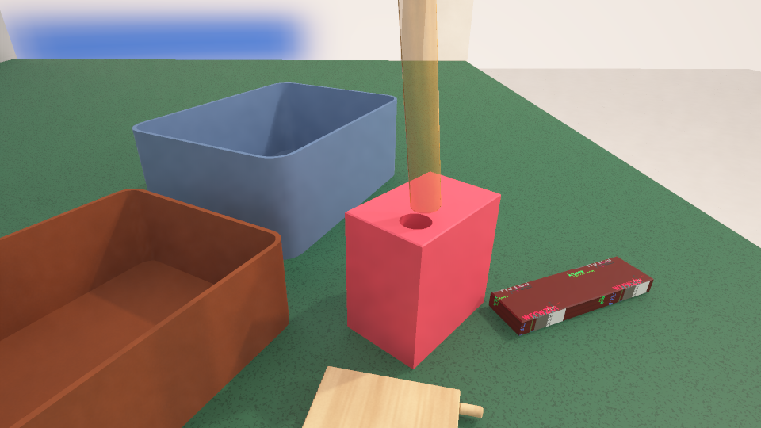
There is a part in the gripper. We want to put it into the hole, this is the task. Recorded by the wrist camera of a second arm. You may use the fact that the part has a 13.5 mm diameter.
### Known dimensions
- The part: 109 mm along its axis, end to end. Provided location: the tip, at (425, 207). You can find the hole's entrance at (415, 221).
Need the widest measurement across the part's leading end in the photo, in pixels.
28 px
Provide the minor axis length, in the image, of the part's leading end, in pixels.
13 px
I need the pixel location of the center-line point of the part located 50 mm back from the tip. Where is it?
(420, 92)
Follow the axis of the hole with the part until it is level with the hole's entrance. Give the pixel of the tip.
(424, 219)
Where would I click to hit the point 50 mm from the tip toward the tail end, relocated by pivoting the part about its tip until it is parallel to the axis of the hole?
(434, 91)
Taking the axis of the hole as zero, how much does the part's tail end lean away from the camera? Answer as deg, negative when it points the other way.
-1
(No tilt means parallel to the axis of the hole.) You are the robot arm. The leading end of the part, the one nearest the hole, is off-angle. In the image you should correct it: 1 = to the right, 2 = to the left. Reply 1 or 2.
2
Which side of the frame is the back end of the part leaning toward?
Left
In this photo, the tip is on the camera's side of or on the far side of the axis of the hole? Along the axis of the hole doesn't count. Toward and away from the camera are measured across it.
far side
